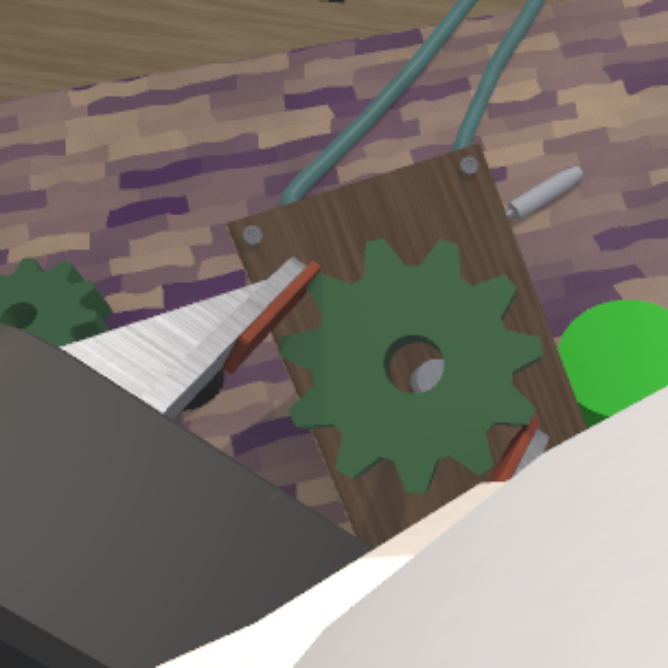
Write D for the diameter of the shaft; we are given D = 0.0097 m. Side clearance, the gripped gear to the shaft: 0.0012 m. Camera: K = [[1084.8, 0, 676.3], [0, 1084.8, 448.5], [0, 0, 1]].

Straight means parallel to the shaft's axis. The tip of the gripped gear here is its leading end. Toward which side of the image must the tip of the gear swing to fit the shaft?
Left
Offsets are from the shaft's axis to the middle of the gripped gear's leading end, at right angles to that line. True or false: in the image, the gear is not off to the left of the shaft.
False
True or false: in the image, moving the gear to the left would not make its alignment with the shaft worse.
False
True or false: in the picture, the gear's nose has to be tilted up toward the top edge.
True
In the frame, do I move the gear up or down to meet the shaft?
down
